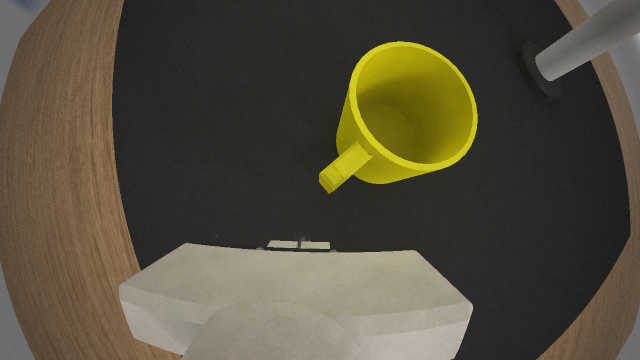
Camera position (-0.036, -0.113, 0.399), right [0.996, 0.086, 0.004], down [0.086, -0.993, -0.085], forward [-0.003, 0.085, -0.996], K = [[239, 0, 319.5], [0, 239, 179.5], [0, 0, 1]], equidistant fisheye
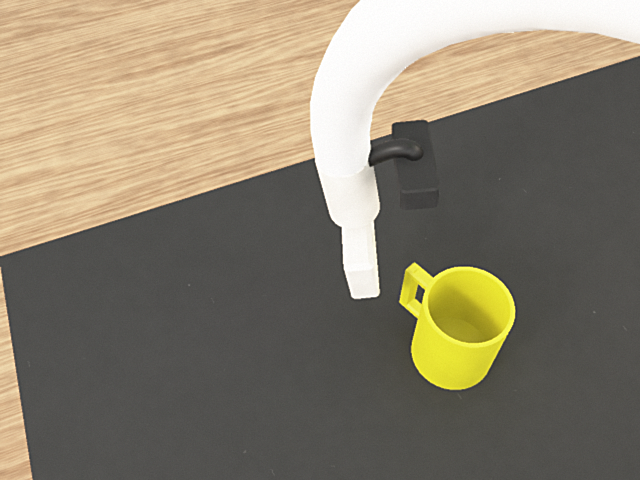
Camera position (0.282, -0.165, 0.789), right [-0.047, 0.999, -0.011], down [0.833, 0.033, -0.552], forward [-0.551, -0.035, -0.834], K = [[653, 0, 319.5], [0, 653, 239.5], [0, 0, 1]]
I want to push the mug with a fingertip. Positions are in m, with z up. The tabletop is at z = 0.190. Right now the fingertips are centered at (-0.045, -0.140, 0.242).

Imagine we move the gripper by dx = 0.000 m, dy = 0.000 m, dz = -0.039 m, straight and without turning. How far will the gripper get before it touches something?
All the way

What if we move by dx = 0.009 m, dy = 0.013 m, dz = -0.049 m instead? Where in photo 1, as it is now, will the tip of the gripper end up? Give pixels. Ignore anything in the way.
(318, 216)

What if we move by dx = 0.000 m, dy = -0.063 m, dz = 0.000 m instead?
(296, 323)

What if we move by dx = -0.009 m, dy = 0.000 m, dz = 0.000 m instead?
(290, 238)

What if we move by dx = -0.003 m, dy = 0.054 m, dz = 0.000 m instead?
(306, 157)
